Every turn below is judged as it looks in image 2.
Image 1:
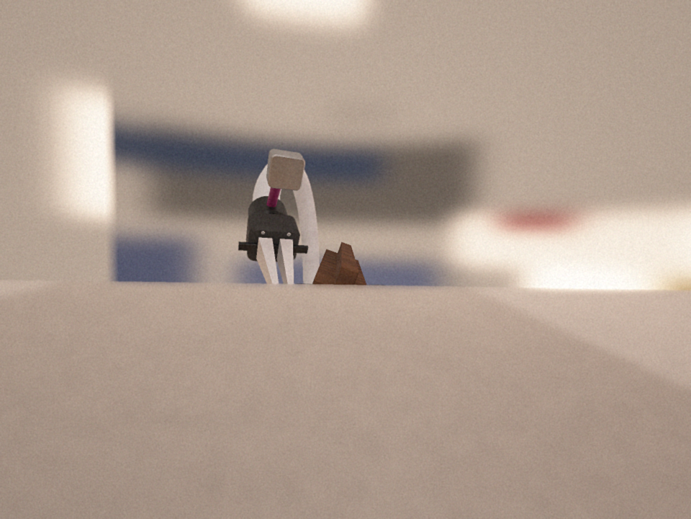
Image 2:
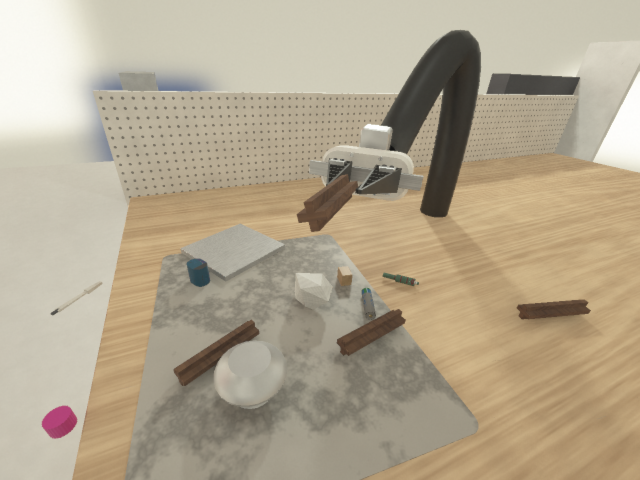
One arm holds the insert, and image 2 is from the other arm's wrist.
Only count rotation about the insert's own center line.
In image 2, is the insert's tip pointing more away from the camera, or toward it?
Toward
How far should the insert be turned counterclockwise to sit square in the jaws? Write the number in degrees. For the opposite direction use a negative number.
-19
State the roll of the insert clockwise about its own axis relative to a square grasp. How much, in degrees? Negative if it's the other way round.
-19
